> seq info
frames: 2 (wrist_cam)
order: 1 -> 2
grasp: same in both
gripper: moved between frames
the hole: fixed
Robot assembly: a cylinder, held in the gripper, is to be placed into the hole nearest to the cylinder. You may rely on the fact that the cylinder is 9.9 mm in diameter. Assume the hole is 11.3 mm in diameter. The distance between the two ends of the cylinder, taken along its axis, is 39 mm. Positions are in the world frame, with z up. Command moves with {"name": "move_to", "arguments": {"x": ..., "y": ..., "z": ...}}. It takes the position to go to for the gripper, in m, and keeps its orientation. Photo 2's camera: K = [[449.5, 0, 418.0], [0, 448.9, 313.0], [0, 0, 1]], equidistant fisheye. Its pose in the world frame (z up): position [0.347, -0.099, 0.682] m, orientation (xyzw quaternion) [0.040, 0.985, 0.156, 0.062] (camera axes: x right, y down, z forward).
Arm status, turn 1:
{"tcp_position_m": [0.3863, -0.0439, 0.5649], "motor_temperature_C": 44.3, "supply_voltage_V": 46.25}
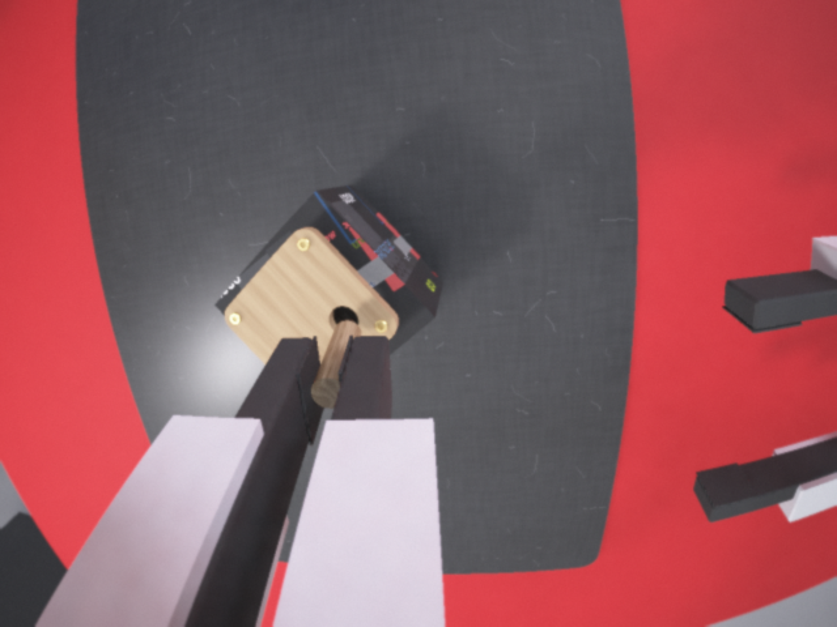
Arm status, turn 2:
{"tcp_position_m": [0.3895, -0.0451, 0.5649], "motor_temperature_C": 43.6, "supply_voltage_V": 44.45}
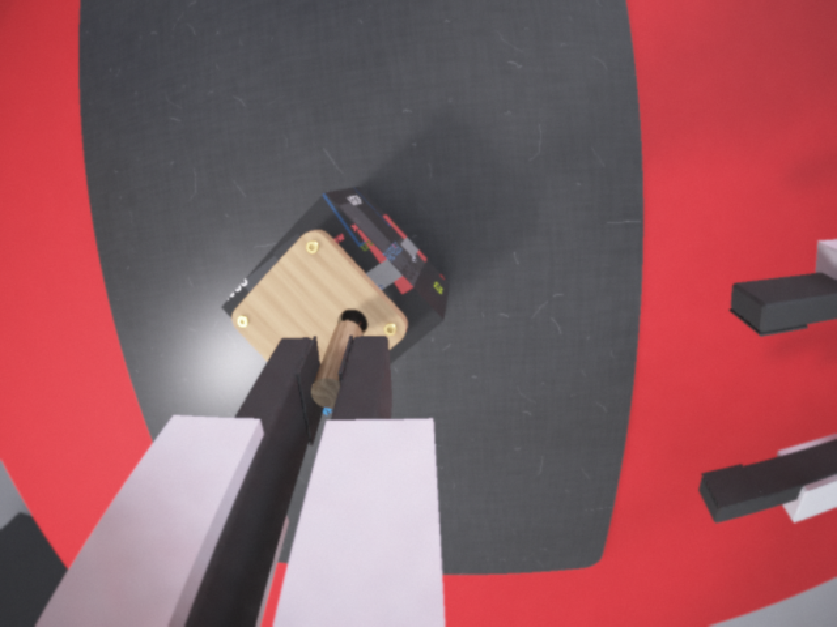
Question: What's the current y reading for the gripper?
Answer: -0.0451
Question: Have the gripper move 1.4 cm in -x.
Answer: {"name": "move_to", "arguments": {"x": 0.3755, "y": -0.0451, "z": 0.5649}}
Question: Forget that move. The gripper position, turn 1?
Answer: [0.3863, -0.0439, 0.5649]
